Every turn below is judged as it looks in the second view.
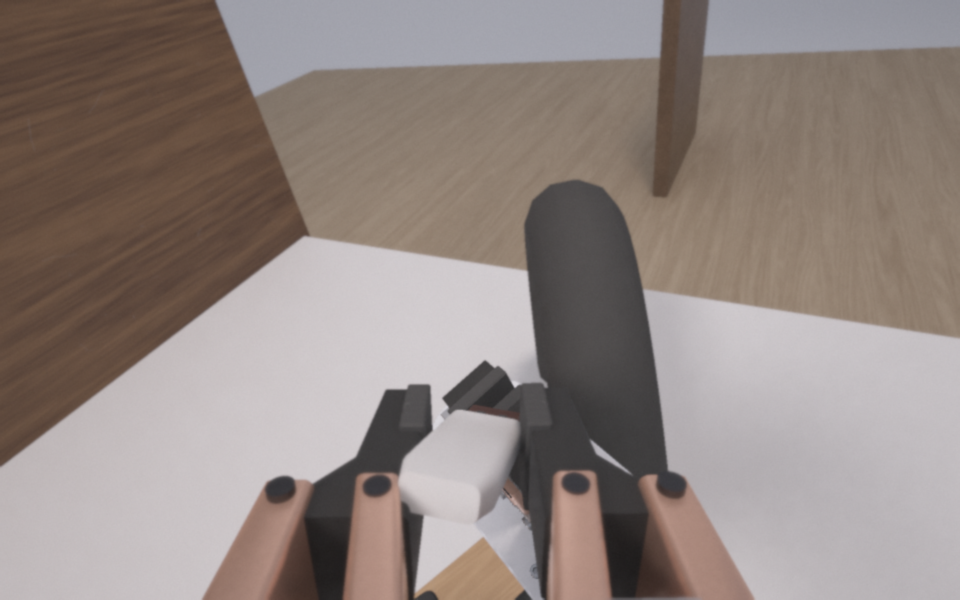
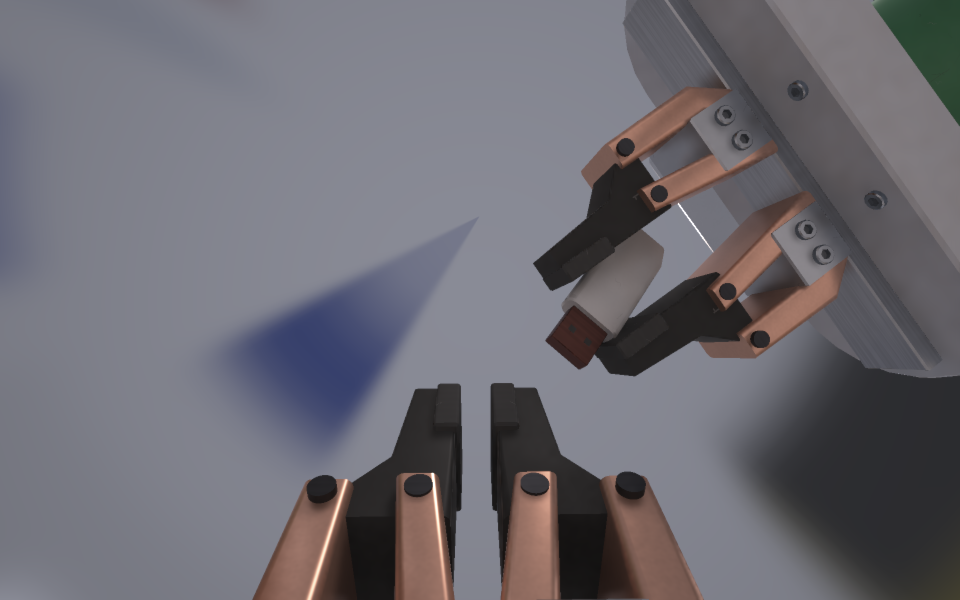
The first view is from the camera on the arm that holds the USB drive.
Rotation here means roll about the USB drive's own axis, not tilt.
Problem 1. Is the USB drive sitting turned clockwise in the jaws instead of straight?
No

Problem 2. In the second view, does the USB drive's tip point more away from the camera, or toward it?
Toward

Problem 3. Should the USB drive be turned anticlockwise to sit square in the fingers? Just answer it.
No
